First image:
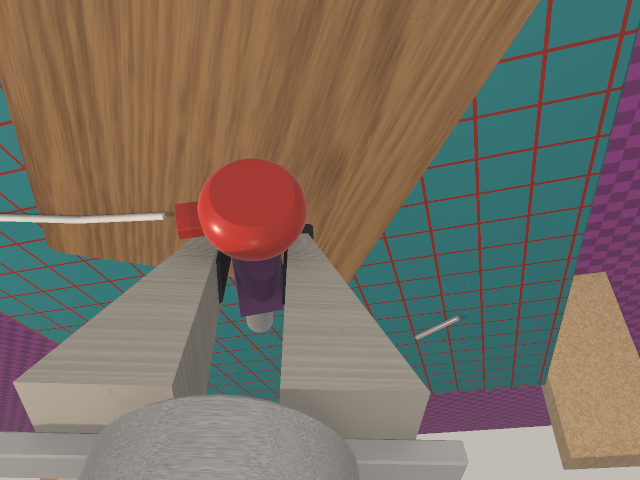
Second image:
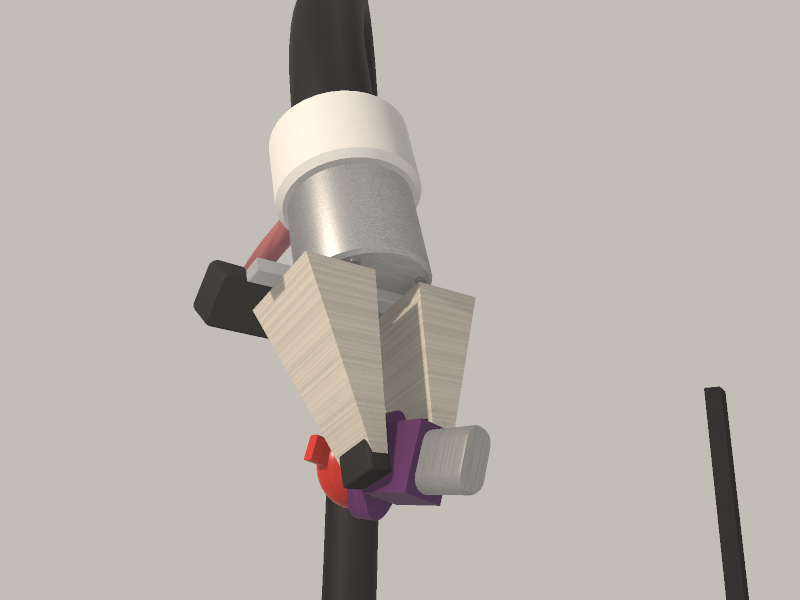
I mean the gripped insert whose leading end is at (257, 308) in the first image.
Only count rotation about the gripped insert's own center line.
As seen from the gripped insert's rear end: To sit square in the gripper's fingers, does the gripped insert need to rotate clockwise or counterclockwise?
clockwise
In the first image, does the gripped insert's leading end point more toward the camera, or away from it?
away
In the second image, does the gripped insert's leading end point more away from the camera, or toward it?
toward
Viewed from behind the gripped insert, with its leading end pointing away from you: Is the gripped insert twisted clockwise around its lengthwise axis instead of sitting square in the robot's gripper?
no
